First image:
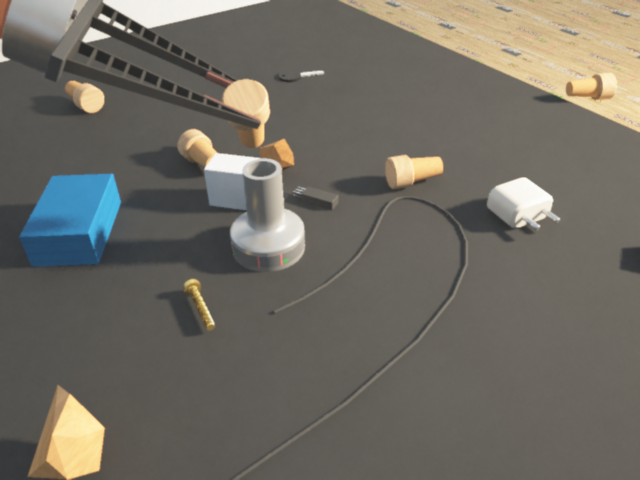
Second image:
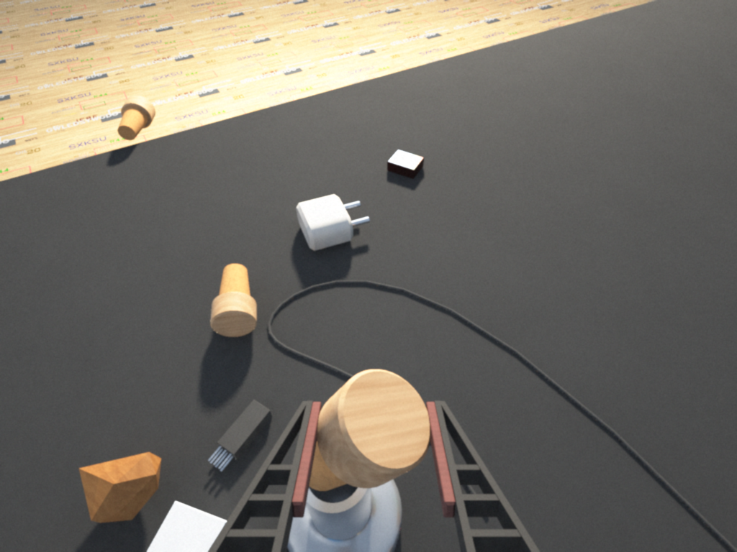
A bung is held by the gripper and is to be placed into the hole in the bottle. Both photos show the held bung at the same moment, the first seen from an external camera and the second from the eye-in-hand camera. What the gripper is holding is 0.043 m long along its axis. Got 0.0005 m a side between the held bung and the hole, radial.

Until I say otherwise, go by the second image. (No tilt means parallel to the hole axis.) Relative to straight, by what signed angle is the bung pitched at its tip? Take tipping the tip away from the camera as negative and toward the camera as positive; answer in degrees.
-10°
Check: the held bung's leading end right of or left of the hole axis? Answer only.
left
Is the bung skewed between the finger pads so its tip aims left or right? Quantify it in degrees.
left, 27°
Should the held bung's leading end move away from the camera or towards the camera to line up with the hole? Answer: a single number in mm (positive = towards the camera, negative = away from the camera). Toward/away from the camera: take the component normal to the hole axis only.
-3.6
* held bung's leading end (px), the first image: (252, 138)
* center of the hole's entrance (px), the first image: (261, 168)
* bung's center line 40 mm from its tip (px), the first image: (245, 100)
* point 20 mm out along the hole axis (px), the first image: (259, 142)
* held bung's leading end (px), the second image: (321, 465)
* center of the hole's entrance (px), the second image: (334, 473)
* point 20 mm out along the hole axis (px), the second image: (330, 453)
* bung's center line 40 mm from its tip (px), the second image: (382, 421)
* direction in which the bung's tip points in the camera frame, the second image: [-0.46, 0.56, 0.69]
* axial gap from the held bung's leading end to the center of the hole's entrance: 22.2 mm
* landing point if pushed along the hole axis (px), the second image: (327, 486)
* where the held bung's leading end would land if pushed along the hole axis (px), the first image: (255, 167)
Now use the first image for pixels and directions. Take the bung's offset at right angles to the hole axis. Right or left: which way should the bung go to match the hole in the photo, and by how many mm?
Right, 4.3 mm
